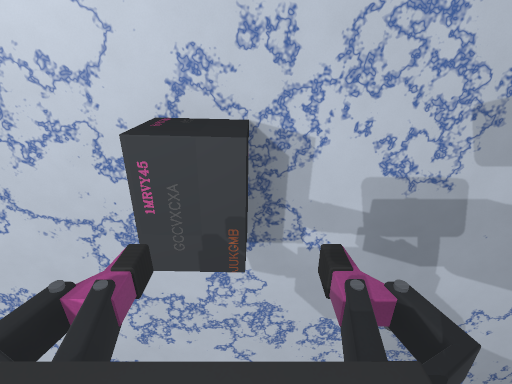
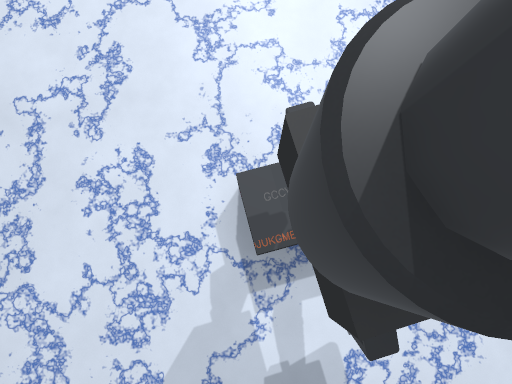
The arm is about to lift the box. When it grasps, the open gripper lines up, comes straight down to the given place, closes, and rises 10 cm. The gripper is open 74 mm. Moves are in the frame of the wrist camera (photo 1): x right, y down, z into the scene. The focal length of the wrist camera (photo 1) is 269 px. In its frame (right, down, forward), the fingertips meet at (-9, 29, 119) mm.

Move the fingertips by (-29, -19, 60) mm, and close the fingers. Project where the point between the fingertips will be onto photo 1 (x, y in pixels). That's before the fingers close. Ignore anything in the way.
(198, 208)

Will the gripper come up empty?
No
